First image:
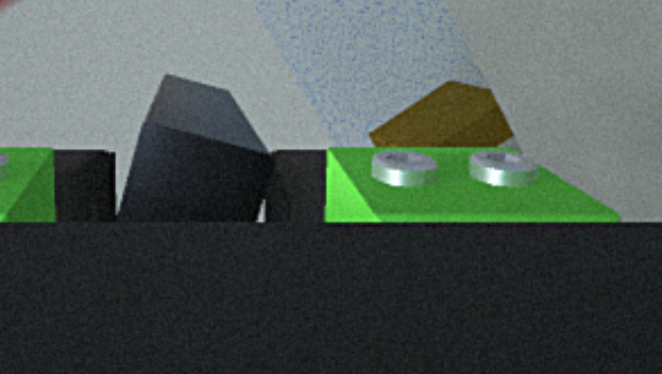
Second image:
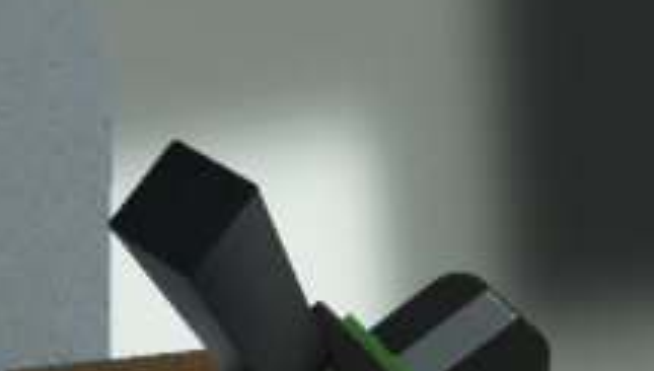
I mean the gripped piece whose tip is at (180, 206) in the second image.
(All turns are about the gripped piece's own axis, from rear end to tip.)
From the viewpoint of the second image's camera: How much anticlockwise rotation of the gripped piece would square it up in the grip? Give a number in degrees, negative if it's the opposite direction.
-15

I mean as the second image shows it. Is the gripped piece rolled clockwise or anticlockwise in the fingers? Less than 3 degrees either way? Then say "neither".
anticlockwise

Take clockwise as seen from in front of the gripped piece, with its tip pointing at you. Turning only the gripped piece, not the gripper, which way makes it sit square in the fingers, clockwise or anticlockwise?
clockwise
